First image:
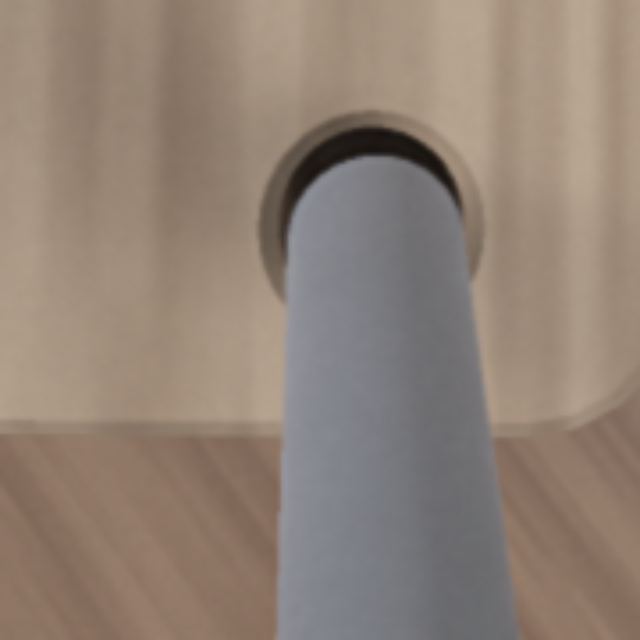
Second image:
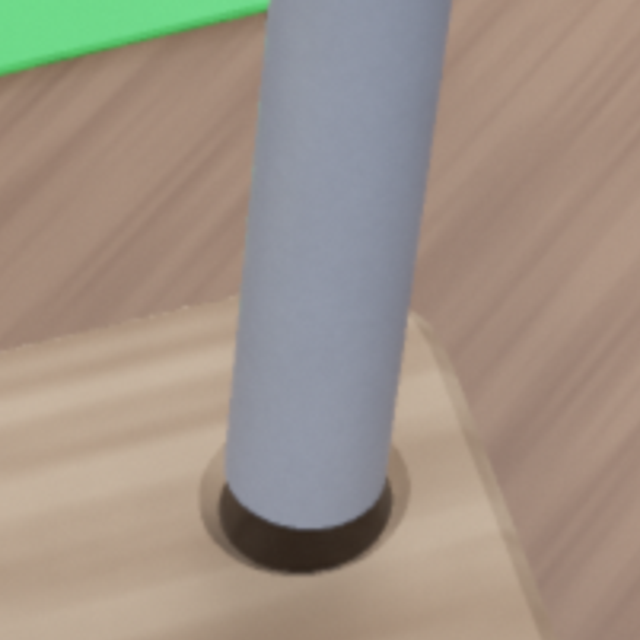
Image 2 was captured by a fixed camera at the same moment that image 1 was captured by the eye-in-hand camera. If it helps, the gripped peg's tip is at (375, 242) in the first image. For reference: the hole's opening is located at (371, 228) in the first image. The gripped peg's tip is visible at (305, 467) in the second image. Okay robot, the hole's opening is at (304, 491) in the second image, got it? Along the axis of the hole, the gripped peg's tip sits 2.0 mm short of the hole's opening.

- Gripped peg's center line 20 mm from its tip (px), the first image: (385, 423)
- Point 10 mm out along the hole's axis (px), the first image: (372, 279)
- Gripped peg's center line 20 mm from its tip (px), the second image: (332, 239)
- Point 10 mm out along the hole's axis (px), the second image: (293, 389)
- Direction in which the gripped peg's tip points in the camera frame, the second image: [-0.13, 0.76, 0.64]
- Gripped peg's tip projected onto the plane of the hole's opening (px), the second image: (307, 487)
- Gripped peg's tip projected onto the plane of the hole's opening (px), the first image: (375, 232)
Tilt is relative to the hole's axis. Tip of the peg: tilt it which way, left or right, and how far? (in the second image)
9° to the right
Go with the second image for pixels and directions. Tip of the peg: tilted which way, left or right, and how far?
9° to the left
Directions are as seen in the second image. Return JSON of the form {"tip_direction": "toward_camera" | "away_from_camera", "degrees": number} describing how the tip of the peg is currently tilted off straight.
{"tip_direction": "toward_camera", "degrees": 3}
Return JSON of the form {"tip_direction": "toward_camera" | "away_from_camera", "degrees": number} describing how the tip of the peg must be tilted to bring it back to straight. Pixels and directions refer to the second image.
{"tip_direction": "away_from_camera", "degrees": 3}
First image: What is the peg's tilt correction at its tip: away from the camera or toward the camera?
The tip needs 9° away from the camera.
